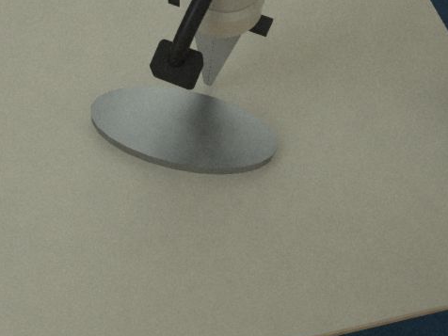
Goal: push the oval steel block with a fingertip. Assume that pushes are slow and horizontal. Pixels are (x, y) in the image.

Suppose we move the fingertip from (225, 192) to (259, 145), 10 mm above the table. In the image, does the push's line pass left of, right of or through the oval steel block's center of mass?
Right of it

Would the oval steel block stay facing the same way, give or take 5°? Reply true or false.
false
